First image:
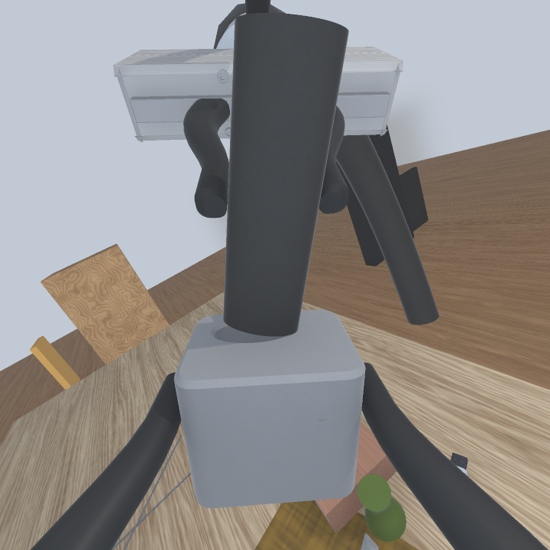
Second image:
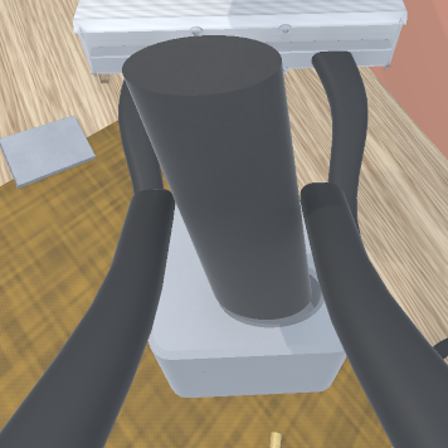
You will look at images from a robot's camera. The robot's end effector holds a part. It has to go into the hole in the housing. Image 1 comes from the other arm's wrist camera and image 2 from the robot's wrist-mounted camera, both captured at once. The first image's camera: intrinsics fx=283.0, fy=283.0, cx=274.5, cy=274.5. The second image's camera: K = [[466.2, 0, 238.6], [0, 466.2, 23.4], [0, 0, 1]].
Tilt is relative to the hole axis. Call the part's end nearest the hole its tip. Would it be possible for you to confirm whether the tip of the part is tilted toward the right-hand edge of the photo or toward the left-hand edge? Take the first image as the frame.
It is tilted toward the left-hand edge.
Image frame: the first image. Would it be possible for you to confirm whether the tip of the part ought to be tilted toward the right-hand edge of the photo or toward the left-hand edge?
It ought to be tilted toward the right-hand edge.
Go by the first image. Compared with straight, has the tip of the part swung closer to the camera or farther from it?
farther
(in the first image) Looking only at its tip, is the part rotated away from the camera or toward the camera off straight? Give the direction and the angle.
Away from the camera, 6°
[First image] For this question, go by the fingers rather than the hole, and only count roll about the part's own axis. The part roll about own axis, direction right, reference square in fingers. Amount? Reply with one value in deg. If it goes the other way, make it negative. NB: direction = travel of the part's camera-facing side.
-10
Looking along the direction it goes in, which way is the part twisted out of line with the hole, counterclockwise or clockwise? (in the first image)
It's twisted 9° clockwise out of line.
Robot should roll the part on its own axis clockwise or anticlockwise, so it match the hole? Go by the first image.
anticlockwise
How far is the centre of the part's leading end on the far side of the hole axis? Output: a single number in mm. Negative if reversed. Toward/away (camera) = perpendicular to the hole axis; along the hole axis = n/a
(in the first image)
0.2
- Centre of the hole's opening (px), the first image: (252, 329)
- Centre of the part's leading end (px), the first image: (260, 323)
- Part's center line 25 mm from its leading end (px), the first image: (268, 246)
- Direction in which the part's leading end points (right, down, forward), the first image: [-0.11, 0.90, 0.41]
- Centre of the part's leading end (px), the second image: (261, 289)
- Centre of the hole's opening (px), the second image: (271, 291)
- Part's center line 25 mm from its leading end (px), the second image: (246, 235)
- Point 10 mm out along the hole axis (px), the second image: (272, 275)
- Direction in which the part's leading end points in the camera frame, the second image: [0.15, 0.79, 0.60]
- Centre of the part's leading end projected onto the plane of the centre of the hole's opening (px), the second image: (261, 292)
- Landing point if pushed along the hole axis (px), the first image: (260, 328)
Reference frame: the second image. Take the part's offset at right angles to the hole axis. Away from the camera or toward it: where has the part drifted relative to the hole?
Toward it
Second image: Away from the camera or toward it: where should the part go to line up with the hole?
Away from it
